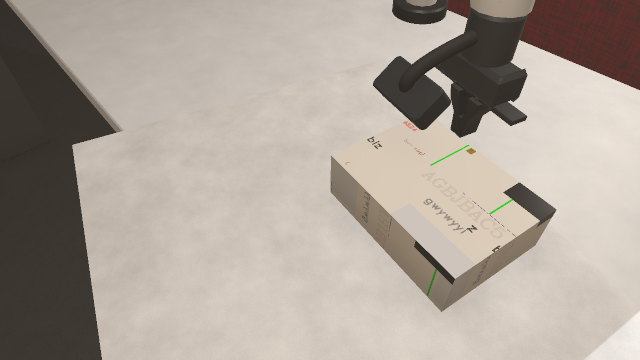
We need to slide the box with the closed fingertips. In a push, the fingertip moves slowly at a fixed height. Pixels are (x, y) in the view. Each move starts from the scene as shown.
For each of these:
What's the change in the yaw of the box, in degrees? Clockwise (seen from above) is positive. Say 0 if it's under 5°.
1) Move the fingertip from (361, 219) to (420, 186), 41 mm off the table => 10
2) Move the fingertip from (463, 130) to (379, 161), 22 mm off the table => -36
